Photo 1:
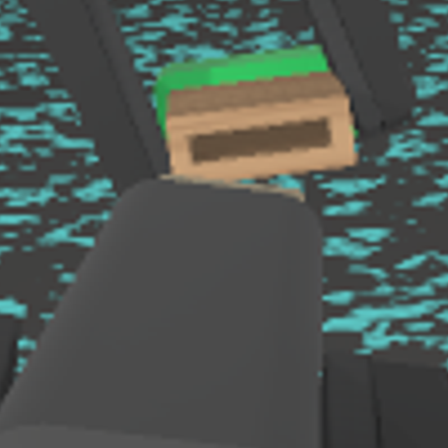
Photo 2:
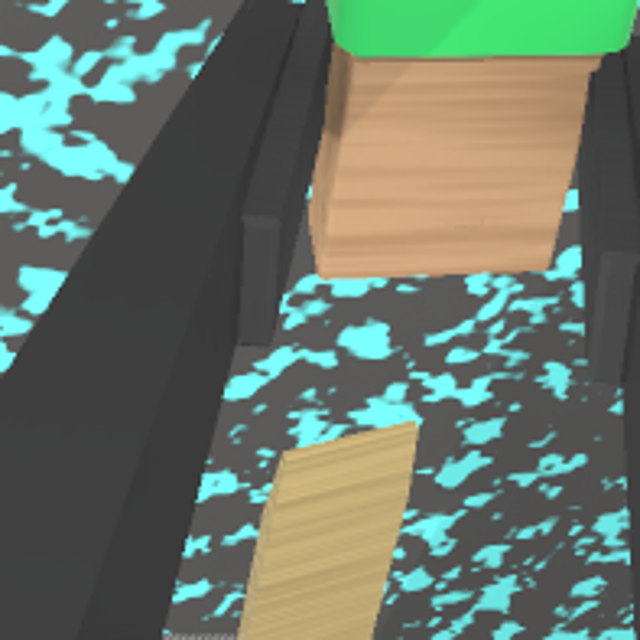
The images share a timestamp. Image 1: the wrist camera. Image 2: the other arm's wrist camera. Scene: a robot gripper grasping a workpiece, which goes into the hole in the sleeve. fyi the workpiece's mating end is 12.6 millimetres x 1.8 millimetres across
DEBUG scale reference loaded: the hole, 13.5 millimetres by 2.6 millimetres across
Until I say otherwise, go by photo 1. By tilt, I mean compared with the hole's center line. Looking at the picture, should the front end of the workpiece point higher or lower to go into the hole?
higher

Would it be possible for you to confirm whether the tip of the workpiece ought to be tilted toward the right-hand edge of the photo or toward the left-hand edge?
It ought to be tilted toward the left-hand edge.

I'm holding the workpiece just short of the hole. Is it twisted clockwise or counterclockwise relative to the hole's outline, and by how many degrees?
Clockwise, 14 degrees.

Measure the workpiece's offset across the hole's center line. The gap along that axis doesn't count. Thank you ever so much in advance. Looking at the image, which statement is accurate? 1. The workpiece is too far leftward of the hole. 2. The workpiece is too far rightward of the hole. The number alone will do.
1

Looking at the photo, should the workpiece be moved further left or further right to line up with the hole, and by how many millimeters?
Further right, 3.0 mm

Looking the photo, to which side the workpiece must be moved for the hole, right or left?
Right
